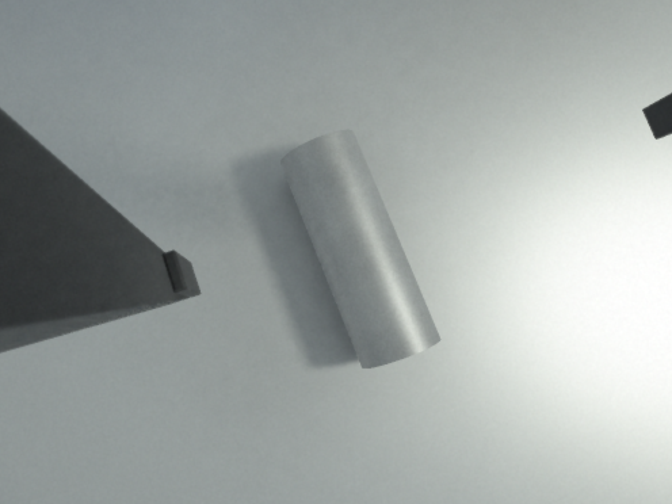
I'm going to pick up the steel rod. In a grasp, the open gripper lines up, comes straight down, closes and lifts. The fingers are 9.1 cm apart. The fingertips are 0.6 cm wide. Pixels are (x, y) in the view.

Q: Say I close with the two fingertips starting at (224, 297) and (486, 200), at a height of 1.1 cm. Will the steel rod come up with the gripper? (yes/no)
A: yes
